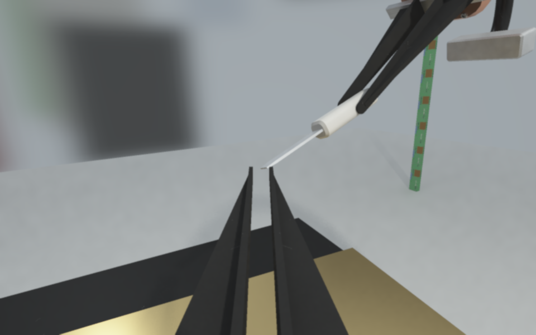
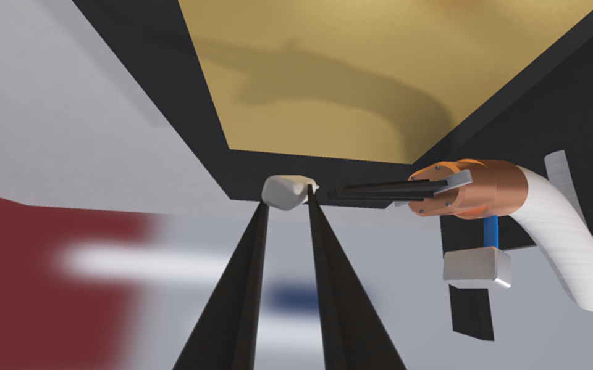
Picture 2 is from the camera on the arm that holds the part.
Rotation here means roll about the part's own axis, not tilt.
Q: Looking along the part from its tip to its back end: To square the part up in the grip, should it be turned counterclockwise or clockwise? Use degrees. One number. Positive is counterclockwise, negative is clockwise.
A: -17
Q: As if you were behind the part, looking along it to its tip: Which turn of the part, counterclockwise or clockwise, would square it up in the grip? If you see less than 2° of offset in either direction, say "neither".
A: counterclockwise
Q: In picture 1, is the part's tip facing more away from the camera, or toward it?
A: toward
